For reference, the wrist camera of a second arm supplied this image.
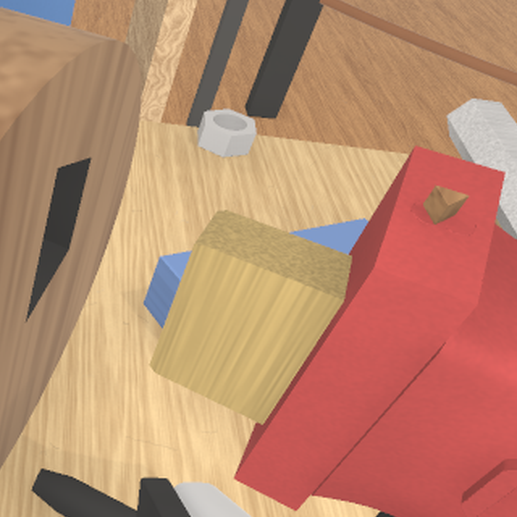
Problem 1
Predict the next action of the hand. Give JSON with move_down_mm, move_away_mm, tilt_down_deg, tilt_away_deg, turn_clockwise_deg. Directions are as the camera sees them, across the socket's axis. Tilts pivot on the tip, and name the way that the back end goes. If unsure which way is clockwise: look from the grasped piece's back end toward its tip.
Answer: {"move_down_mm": 0.0, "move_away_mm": 0.1, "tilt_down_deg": 0, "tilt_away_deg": 0, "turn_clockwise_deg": 9}
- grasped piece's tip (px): (186, 280)
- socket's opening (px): (60, 228)
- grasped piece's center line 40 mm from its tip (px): (457, 393)
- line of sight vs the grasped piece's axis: 86°
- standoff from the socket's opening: 0.023 m
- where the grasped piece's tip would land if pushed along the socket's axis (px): (60, 228)
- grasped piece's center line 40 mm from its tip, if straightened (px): (458, 392)
